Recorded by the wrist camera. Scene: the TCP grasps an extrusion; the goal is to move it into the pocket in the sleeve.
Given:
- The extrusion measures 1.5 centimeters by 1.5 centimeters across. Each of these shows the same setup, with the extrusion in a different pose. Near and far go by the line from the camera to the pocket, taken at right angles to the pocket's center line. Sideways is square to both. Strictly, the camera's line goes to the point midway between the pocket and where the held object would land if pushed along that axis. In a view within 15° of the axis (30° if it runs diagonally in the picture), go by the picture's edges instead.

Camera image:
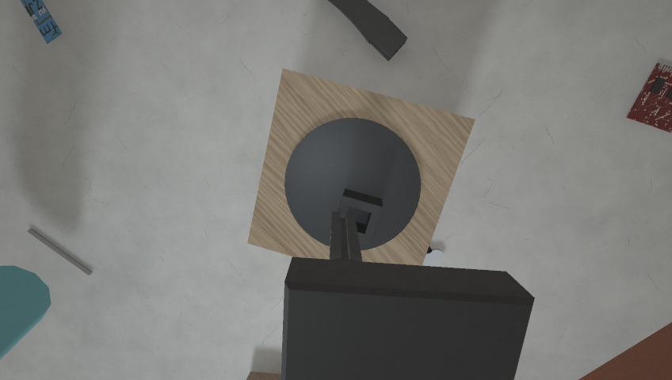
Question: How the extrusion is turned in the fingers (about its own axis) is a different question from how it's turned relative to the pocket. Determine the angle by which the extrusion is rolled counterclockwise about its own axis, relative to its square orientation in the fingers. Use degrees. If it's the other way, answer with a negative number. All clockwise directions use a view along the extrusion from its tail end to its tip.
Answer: 0
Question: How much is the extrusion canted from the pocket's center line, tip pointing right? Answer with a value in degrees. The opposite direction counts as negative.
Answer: -6

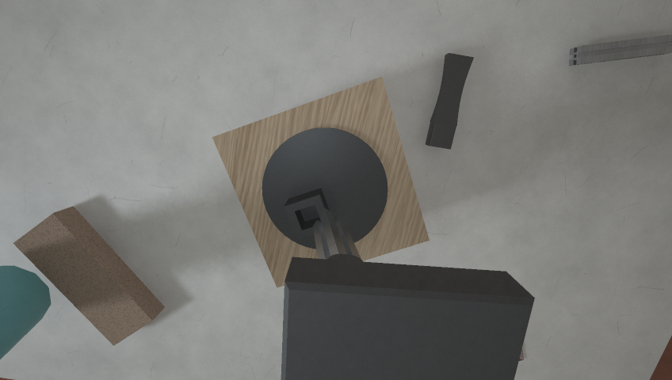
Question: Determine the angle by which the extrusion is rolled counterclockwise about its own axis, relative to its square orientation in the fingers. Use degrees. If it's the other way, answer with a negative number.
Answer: -29
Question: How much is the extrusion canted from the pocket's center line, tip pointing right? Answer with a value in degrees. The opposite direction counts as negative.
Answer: -7

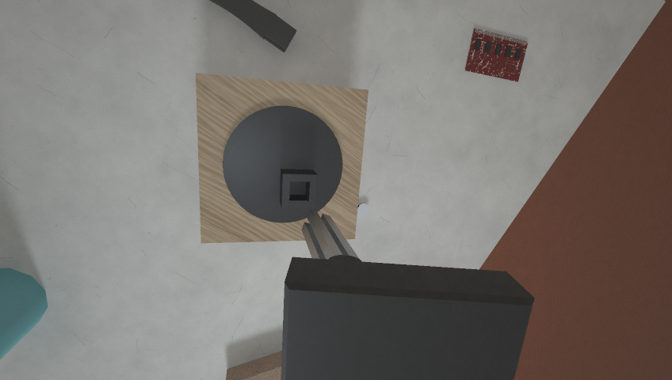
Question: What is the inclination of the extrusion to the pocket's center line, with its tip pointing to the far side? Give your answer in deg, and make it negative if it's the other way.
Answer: 0
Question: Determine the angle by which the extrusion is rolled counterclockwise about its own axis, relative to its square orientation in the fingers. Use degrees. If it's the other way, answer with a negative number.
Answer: -19
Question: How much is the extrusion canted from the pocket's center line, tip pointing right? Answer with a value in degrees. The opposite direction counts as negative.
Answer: 0

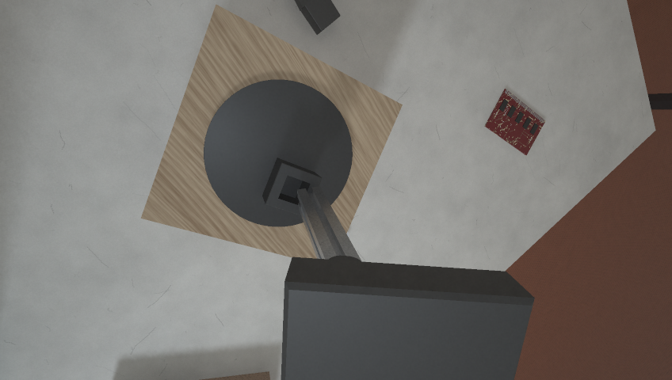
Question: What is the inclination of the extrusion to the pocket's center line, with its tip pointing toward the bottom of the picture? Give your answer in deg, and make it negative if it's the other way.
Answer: -13
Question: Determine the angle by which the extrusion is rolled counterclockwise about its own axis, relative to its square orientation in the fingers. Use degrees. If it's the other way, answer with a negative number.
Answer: +10
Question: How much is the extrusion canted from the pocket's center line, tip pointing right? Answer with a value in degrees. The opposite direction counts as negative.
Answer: +1

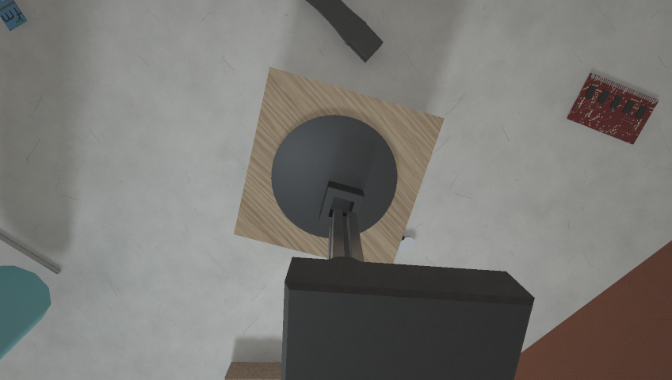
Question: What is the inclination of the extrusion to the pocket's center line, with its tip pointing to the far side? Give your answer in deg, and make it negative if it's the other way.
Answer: -1
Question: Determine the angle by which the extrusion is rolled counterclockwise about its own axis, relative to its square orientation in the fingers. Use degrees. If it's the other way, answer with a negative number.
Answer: -9
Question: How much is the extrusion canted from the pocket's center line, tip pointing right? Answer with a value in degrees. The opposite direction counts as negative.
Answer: 0

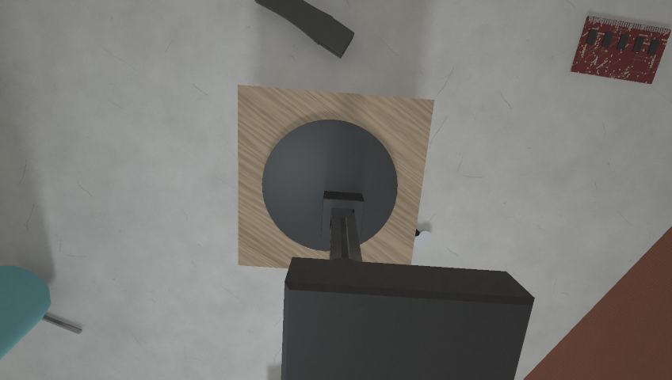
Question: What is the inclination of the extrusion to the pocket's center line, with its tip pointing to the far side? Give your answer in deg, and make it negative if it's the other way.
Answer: 0
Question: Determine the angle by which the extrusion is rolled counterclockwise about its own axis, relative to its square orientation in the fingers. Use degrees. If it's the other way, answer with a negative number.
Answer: 0
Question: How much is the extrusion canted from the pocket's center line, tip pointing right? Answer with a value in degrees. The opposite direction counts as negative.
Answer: 0

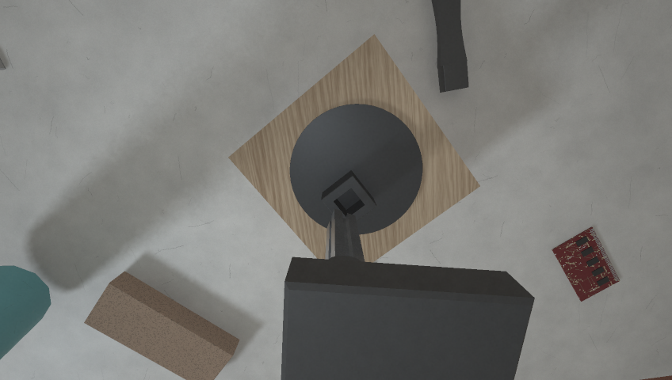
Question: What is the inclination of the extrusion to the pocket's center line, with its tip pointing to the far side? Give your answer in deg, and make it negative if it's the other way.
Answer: 0
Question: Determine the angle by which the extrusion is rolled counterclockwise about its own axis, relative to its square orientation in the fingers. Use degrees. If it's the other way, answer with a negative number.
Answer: -16
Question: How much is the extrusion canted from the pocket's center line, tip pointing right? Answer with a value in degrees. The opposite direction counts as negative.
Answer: 0

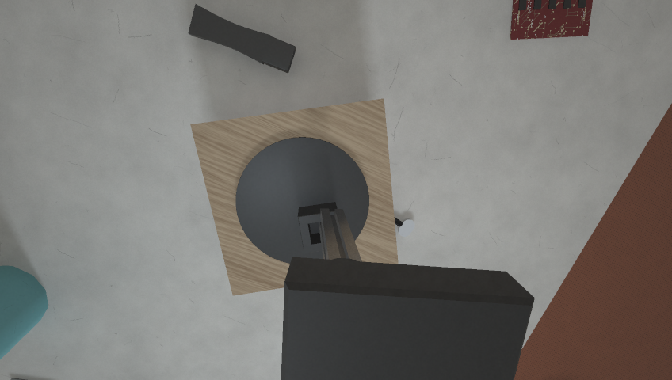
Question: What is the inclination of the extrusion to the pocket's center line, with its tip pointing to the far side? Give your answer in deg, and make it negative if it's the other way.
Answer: -1
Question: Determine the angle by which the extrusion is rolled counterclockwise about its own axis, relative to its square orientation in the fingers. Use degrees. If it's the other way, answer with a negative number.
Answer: 0
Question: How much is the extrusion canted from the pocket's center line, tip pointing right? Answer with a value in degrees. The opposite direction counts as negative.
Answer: -1
